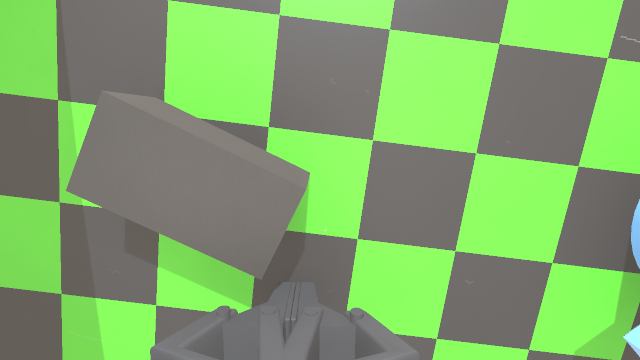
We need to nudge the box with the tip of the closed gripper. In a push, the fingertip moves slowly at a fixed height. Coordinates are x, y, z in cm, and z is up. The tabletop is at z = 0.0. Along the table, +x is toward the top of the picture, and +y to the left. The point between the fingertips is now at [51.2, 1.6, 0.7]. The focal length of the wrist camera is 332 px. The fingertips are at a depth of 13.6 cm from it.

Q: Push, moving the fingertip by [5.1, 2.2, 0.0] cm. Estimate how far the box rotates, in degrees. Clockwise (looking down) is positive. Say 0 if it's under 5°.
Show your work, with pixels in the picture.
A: The push goes from [296, 302] to [236, 178].
In the picture, it goes mostly up.
The center of mass is at [203, 180]. Projected to the push's height, it's at [212, 176].
The push's line passes right of the center of mass.
Pushing up, right of the center of mass, turns it counterclockwise.
Answer: -25
